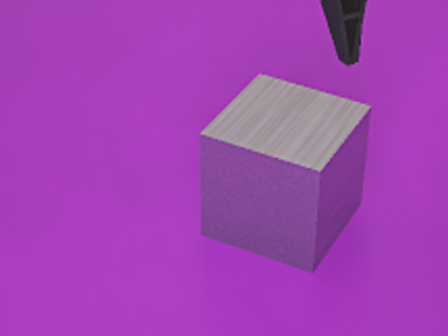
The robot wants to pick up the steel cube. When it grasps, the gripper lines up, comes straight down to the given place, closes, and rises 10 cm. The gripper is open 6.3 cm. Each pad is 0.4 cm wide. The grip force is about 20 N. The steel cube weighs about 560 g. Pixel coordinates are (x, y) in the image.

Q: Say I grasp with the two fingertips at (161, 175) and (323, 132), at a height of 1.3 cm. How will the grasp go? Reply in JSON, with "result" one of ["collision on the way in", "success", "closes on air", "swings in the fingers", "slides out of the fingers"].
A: {"result": "slides out of the fingers"}
